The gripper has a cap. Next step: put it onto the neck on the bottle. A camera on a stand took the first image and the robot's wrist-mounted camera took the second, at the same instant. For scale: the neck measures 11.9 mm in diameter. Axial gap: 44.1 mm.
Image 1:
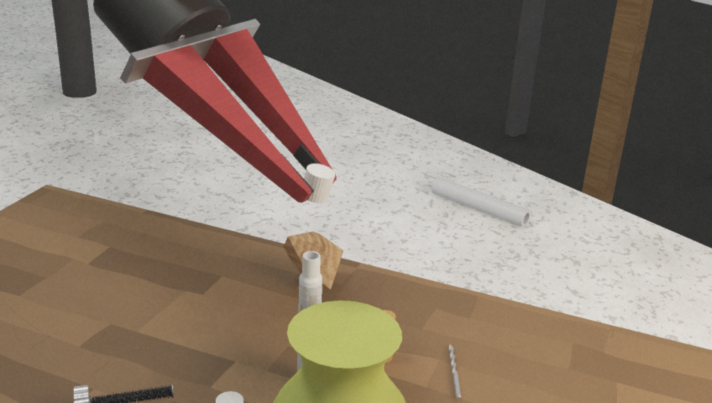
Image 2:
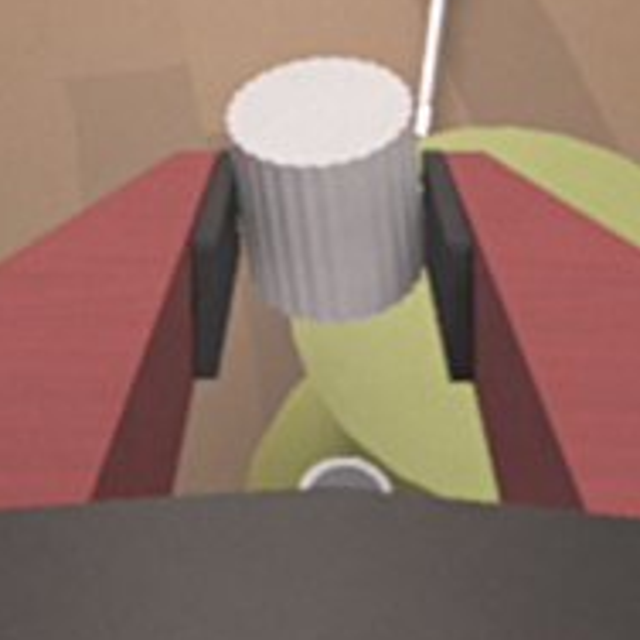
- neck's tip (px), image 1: [311, 255]
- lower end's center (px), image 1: [314, 195]
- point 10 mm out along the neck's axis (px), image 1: [311, 242]
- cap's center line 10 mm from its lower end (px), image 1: [317, 182]
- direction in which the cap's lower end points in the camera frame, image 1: [-0.26, 0.85, 0.47]
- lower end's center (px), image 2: [337, 259]
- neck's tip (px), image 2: [345, 502]
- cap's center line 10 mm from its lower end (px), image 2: [327, 179]
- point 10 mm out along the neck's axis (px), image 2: [345, 454]
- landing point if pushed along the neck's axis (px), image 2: [340, 501]
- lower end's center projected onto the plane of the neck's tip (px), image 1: [312, 255]

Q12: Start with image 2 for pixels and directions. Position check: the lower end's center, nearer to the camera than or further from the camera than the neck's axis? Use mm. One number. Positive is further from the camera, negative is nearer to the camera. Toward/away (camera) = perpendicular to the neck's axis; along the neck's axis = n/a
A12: 0

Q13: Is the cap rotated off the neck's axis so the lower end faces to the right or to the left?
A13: right

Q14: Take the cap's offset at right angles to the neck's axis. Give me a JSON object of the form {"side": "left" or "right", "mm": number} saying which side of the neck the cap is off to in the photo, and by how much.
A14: {"side": "left", "mm": 1}

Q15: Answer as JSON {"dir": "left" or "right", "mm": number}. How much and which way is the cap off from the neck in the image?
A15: {"dir": "left", "mm": 1}

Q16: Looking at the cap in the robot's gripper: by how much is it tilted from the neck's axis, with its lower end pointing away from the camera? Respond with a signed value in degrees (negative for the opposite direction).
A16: -11

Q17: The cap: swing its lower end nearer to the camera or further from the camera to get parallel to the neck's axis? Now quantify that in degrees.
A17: 11° further
